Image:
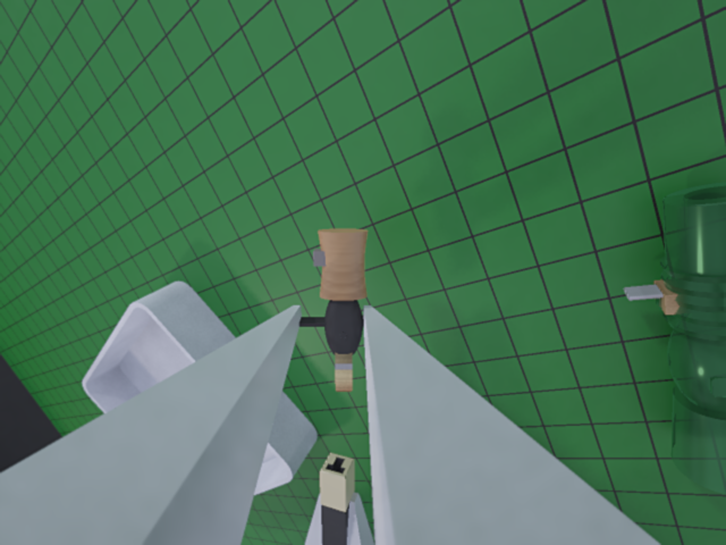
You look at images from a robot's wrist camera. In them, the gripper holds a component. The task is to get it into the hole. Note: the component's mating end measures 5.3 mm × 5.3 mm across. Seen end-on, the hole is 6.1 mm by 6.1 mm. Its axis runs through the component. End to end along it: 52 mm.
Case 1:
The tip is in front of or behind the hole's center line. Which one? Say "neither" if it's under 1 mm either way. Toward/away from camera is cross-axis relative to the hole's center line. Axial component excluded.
Behind
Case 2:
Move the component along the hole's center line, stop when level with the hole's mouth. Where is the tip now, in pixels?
[344, 456]
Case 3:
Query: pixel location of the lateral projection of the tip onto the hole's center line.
[336, 394]
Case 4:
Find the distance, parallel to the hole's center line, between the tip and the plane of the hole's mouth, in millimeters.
27.2 mm
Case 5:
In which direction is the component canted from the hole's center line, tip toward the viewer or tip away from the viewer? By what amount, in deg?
0°
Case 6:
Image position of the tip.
[344, 387]
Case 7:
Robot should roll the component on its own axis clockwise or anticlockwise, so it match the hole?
clockwise
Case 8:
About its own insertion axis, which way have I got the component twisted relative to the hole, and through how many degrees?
Counterclockwise, through 19 degrees.
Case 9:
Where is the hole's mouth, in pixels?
[337, 464]
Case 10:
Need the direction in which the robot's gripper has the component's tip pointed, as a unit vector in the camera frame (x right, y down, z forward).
[0.00, 0.96, 0.26]
